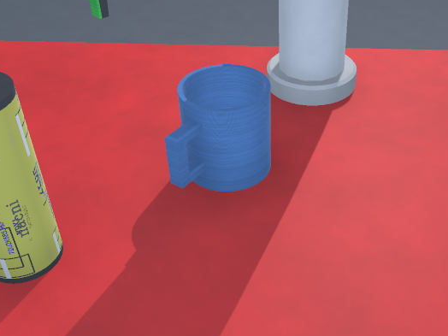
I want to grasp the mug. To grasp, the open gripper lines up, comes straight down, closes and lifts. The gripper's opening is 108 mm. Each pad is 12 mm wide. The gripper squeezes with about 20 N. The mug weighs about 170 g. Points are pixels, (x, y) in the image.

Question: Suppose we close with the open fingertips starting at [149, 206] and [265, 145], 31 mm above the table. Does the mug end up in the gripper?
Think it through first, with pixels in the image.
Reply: Way in: a finger hits the mug at [261, 95].
Answer: No
